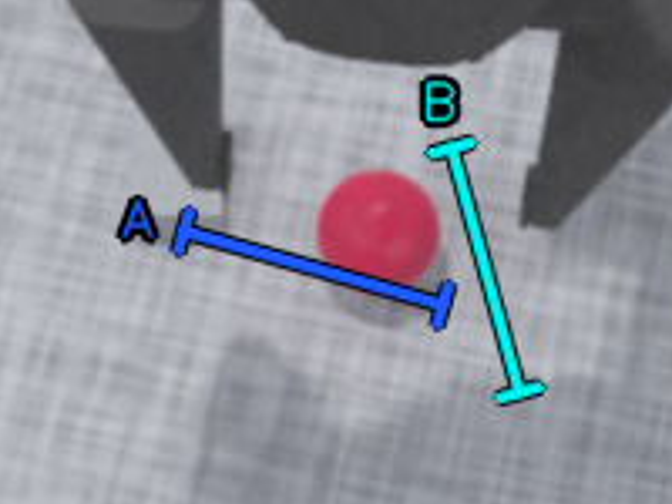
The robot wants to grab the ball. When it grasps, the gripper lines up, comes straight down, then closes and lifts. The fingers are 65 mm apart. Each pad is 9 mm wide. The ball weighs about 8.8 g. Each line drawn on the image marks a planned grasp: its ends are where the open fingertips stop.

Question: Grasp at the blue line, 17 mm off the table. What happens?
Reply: A finger catches its edge, and pushes it aside.
